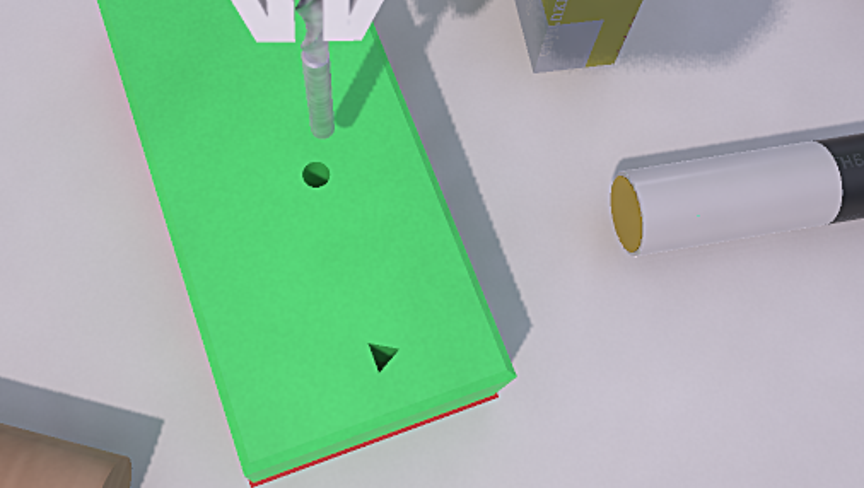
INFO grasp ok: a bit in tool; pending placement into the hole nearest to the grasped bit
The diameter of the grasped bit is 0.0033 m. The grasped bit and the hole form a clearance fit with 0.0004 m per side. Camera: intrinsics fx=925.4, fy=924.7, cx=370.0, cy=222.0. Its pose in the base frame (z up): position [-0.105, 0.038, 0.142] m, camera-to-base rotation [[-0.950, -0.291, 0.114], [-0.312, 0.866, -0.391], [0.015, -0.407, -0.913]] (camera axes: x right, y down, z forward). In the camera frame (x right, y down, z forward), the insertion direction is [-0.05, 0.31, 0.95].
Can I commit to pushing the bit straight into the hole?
No. Tilt the bit's rear end 2° to the right, pivoting on its leading end. Move the bit 1.0 mm to the left and 3.1 mm nearer to the camera. Then push it straight in.

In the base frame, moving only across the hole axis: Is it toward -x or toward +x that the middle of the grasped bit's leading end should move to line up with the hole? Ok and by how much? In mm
0.1 mm -x

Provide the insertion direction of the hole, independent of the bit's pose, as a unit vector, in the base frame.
[0.07, -0.08, -0.99]

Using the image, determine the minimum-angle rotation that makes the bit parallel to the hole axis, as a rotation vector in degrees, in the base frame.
[2, -2, 0]

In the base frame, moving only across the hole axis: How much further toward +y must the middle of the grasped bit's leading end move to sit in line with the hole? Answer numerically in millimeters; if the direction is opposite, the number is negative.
3.2

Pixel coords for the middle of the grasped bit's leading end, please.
(322, 129)

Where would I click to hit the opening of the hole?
(316, 174)

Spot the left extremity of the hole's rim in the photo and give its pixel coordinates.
(302, 174)

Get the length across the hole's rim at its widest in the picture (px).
28

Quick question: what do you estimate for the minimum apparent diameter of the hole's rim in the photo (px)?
26

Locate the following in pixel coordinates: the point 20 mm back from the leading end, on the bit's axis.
(316, 62)

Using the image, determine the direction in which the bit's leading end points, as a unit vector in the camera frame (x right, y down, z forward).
[-0.01, 0.30, 0.95]

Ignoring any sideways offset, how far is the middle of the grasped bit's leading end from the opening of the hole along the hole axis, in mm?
9.5 mm

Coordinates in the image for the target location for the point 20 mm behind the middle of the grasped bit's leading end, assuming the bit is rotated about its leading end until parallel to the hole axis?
(323, 59)

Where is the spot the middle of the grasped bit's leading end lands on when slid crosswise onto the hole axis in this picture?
(315, 149)

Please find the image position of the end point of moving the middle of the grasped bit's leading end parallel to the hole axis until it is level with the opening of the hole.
(322, 155)
